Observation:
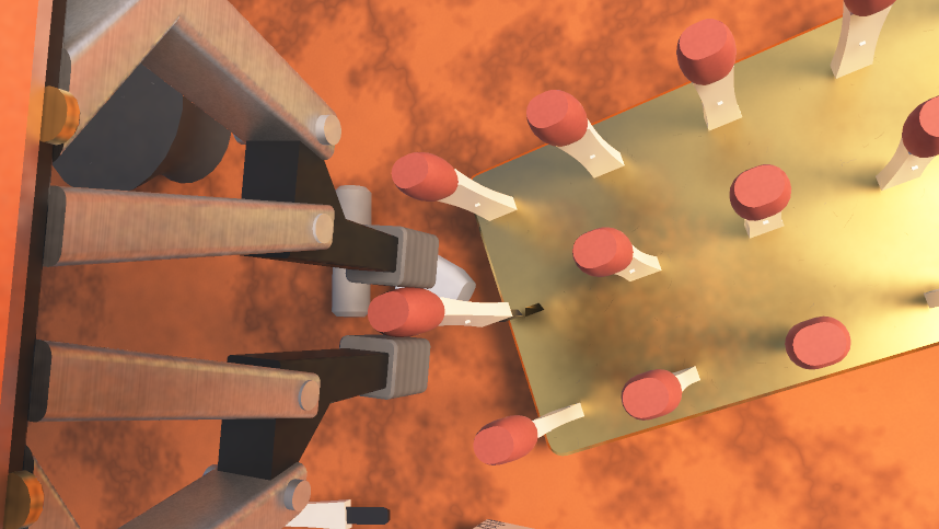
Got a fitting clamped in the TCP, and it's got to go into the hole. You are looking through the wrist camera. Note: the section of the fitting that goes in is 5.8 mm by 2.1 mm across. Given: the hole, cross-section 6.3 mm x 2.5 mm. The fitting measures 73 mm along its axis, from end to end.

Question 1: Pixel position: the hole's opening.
(533, 309)
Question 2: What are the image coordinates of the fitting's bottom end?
(514, 315)
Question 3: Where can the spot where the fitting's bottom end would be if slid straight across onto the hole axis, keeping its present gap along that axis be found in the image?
(530, 309)
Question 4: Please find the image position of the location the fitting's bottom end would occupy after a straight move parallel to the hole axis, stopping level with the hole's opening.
(517, 315)
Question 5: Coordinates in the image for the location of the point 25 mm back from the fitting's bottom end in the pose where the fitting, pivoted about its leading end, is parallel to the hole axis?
(481, 314)
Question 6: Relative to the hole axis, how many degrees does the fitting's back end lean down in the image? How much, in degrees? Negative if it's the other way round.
0
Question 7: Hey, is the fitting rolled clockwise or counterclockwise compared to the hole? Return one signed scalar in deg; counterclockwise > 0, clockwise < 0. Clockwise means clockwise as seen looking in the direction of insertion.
0
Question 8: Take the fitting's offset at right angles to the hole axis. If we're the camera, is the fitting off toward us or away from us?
away from us
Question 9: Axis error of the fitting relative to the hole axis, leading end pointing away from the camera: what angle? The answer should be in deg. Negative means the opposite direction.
0
